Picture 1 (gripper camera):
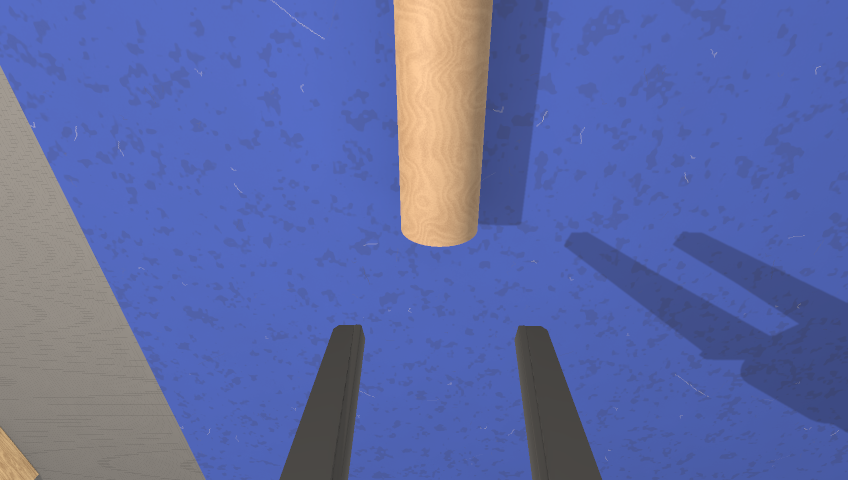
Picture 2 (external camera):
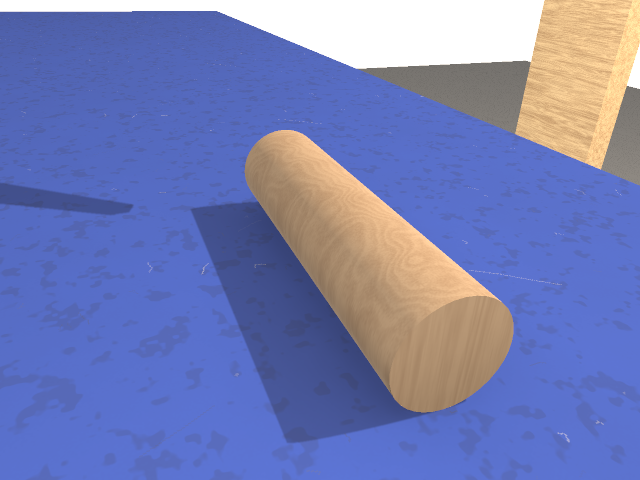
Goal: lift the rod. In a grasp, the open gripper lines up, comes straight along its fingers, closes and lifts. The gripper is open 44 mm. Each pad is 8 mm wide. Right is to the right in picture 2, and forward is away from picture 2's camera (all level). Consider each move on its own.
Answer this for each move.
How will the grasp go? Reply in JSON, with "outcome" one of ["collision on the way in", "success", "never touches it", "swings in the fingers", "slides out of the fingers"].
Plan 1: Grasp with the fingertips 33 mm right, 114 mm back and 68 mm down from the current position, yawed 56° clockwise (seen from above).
{"outcome": "slides out of the fingers"}
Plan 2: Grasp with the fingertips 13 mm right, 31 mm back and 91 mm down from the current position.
{"outcome": "success"}
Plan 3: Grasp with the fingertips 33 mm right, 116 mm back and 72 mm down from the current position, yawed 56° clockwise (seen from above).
{"outcome": "slides out of the fingers"}
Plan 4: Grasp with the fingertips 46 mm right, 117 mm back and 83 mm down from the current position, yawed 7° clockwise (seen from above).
{"outcome": "success"}
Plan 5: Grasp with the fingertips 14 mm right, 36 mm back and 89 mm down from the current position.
{"outcome": "success"}
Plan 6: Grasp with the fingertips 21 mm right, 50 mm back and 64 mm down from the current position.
{"outcome": "slides out of the fingers"}
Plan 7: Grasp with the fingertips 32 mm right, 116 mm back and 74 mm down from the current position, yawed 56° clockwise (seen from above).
{"outcome": "slides out of the fingers"}
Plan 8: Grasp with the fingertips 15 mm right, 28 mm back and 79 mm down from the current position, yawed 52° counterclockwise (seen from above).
{"outcome": "collision on the way in"}
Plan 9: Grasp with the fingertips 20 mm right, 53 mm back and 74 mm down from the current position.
{"outcome": "success"}
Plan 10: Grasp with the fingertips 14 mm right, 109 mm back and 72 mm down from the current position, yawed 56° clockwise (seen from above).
{"outcome": "collision on the way in"}
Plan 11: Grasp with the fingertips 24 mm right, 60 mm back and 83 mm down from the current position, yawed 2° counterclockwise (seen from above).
{"outcome": "success"}
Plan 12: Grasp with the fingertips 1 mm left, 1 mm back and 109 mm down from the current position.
{"outcome": "collision on the way in"}
